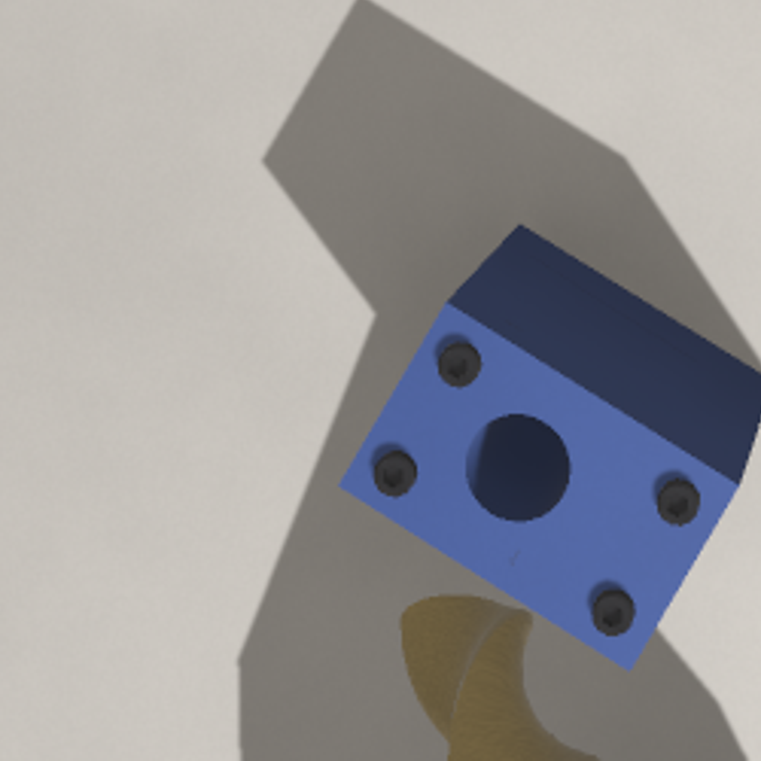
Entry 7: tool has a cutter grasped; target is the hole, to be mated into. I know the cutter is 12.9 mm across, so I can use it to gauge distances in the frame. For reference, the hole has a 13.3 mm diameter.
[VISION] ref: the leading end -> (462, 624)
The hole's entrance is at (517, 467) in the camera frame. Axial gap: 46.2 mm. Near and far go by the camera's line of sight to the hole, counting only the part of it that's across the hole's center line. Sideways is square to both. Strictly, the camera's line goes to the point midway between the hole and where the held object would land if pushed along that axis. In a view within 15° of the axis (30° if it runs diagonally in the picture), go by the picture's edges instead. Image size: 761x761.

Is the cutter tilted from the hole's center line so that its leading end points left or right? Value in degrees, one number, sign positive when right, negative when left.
-19
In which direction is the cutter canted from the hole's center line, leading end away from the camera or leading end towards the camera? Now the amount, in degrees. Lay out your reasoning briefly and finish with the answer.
Leading end at (462, 624)
20 mm back along its center line: (496, 708)
If it were straight, that would be at (405, 722)
The difference has a component of 51.1 px towards the camera
At about 10.78 px/mm, that's 51.1 / 10.78 = 4.7 mm
Its rear end leans asin(4.7 / 20) = 14° that way, so its leading end points away from the camera
Answer: 14 degrees away
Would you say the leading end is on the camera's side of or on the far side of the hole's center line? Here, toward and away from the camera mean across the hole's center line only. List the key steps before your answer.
Leading end at (462, 624), hole at (517, 467)
Gap along the axis ≈ 46.2 mm
Pushed straight in, it lands at (560, 458)
Its miss has a component of 31.4 px towards the camera
Scale that way ≈ 7.98 px/mm
Offset = 31.4 / 7.98 = 3.9 mm
Answer: Camera's side
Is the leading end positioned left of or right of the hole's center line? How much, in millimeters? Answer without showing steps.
3.9 mm right
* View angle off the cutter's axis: 23 degrees
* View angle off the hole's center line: 24 degrees
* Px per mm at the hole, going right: 8.0
